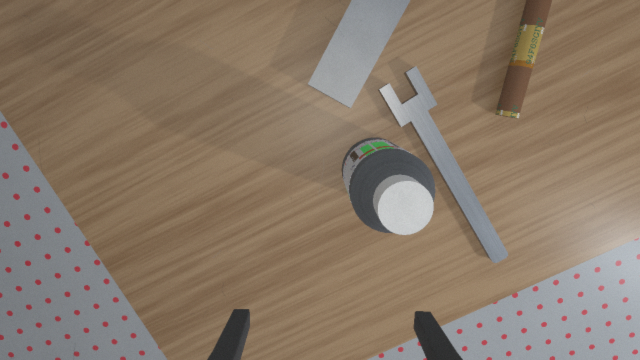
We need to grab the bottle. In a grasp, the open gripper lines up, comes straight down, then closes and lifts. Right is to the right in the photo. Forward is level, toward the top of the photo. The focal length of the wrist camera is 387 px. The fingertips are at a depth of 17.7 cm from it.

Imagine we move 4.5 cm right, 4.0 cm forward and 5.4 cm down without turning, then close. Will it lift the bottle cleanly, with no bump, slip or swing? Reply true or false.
true

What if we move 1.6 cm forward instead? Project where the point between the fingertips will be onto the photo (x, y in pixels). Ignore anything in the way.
(332, 287)

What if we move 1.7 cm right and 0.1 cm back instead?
(370, 322)
